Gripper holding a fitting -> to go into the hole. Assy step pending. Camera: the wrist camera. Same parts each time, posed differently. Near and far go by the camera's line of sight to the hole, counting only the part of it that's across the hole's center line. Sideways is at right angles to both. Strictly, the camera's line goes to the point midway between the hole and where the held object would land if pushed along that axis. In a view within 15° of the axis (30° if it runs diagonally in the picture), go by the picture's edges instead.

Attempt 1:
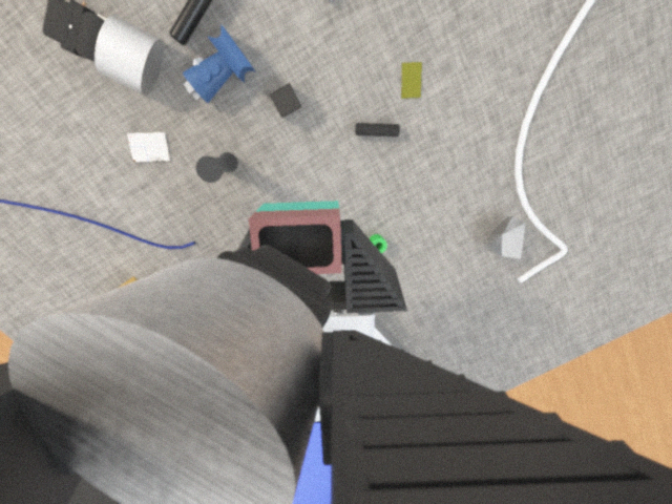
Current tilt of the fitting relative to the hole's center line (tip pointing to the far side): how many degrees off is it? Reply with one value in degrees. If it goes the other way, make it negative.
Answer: +6

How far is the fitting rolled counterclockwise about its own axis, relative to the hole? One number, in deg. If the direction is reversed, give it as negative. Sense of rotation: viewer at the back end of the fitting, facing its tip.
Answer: -32

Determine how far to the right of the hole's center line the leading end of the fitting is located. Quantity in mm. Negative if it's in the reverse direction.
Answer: +1

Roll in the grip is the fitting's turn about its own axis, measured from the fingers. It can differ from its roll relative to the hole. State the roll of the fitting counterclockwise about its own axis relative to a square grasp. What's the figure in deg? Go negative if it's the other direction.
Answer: -32

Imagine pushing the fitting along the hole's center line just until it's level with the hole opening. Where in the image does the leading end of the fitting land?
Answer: (296, 254)

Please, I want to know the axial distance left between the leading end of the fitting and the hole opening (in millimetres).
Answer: 28

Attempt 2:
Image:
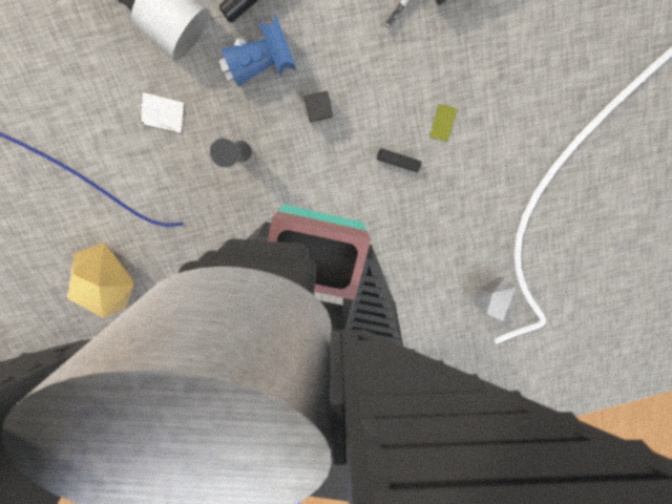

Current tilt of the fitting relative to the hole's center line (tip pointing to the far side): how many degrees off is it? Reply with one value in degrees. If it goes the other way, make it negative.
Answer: -3

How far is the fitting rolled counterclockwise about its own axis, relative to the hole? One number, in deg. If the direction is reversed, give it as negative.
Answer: +8

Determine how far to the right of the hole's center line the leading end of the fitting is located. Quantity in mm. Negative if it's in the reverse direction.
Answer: -17

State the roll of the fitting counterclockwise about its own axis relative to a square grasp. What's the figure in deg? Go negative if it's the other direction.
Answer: -7

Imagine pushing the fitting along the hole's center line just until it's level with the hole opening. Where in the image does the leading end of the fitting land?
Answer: (273, 251)

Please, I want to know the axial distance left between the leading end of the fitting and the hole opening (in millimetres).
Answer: 13

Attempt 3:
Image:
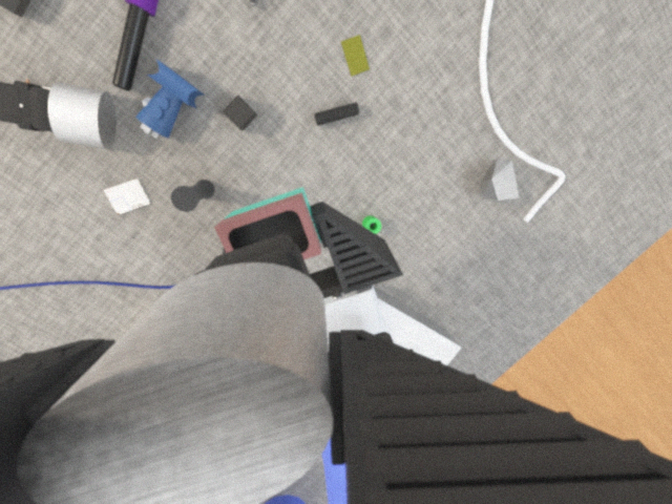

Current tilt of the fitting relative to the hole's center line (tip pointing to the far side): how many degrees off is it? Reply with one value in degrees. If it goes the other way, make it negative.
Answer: 0

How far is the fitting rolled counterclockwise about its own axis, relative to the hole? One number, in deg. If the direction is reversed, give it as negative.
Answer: 0

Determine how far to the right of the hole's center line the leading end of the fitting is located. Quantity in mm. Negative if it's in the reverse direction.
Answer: 0

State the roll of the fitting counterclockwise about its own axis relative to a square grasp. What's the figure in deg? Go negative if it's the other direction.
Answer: +16

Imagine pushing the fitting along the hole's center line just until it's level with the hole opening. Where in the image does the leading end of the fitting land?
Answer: (269, 242)

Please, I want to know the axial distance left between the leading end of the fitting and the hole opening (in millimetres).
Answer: 28

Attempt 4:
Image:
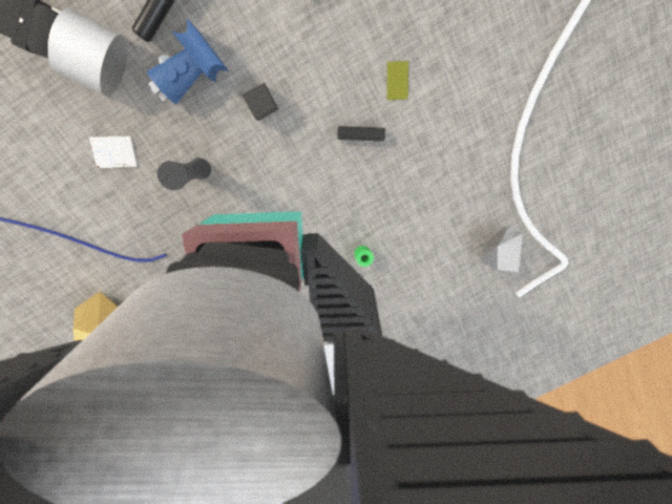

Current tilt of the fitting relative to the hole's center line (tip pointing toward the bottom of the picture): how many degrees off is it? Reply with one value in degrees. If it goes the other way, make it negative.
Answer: 0

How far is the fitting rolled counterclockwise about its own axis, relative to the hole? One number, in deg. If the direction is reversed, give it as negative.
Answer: -12

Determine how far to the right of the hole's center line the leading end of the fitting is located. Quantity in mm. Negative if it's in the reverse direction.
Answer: +2

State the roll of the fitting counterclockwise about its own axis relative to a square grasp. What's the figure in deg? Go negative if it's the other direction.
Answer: -12

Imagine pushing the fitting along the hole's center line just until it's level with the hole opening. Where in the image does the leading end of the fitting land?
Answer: (247, 264)

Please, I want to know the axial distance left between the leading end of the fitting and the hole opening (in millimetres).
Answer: 2

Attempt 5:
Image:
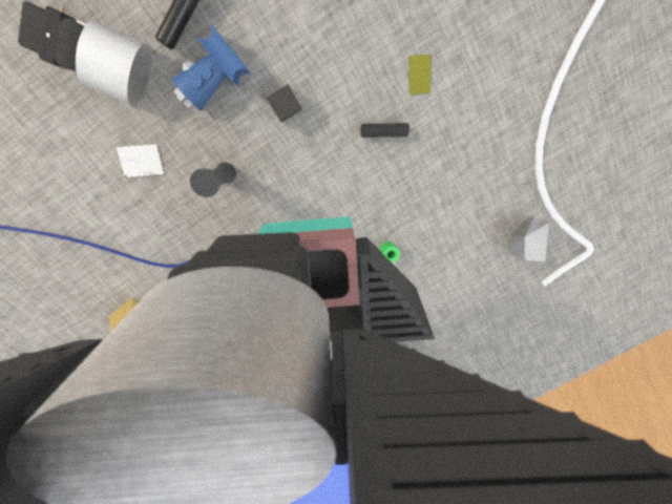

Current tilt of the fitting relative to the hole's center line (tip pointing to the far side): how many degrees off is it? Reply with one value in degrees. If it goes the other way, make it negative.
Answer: -2

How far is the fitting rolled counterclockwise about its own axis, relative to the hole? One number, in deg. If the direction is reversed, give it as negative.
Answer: -3

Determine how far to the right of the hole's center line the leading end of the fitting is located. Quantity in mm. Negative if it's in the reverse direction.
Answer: -18

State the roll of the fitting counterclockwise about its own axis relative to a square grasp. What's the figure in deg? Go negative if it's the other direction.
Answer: 0

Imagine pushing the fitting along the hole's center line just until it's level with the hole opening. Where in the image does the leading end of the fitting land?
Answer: (262, 251)

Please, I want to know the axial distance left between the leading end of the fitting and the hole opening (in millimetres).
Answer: 3

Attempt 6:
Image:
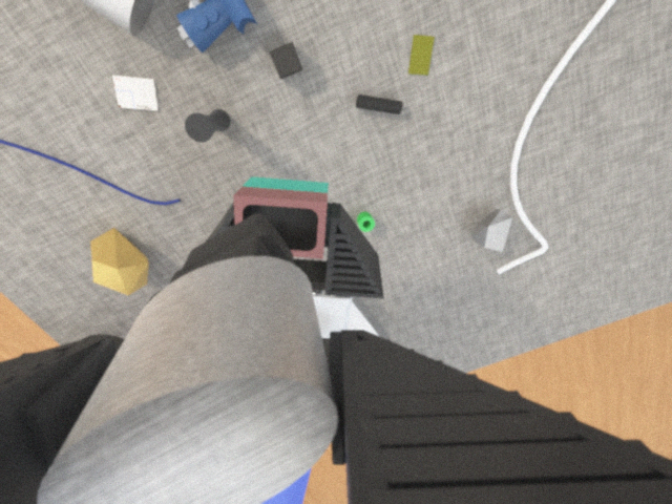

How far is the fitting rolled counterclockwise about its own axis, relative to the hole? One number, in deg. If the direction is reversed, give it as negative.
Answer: +32

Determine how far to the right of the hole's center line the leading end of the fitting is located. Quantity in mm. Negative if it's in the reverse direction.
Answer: -11

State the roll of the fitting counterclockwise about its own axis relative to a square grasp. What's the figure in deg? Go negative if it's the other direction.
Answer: +26

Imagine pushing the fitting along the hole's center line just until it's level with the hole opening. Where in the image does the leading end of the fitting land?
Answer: (257, 218)

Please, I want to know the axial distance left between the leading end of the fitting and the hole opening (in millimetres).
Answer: 30

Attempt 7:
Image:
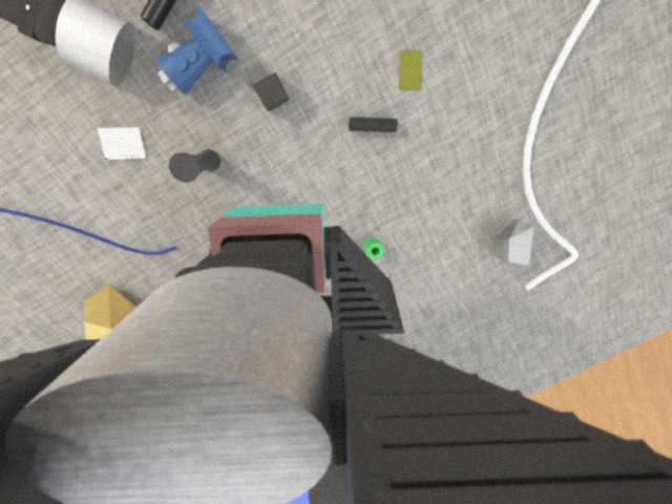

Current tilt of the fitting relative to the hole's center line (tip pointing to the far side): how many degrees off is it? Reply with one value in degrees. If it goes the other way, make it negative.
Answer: 0

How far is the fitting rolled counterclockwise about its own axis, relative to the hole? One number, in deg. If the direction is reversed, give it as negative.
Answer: 0

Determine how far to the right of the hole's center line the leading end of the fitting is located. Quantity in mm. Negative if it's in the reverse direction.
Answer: 0

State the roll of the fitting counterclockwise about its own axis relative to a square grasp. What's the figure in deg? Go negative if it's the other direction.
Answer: 0

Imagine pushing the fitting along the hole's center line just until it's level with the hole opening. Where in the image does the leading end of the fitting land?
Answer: (268, 261)

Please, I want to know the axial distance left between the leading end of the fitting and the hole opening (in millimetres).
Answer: 1

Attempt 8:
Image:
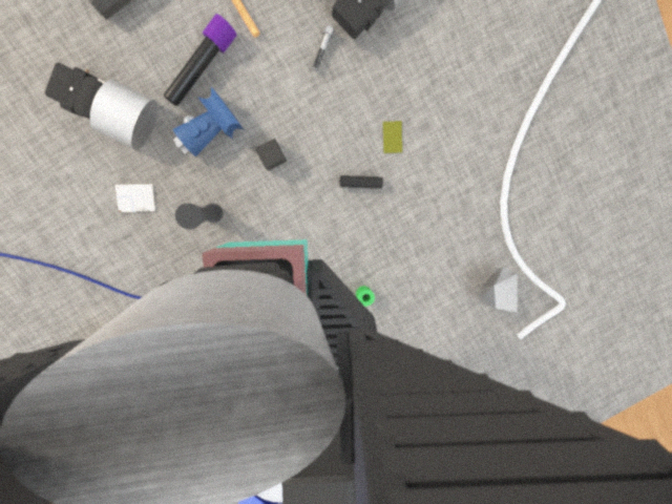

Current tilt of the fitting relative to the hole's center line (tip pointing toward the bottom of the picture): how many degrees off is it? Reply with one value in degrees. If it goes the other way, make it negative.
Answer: 0

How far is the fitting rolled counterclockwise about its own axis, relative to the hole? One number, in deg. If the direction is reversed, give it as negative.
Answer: 0

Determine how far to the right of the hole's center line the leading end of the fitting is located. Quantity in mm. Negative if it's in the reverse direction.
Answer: -2

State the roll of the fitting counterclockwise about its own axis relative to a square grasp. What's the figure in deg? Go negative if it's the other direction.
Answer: 0

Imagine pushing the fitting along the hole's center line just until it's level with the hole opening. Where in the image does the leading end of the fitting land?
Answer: (249, 278)

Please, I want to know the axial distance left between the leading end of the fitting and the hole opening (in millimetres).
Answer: 13
